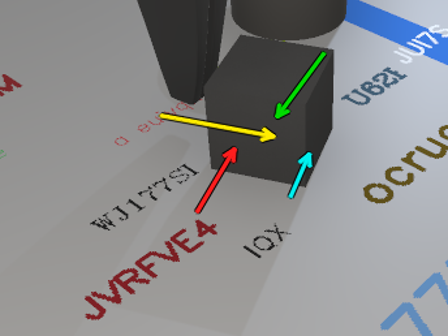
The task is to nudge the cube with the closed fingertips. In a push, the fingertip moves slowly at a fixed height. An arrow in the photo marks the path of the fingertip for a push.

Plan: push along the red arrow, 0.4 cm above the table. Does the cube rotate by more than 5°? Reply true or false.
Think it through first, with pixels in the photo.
The push goes from (197, 211) to (234, 149).
In the photo, it goes mostly up.
The center of mass is at (272, 109). Projected to the push's height, it's at (273, 140).
The push's line passes left of the center of mass.
Pushing up, left of the center of mass, turns it clockwise.
Answer: true
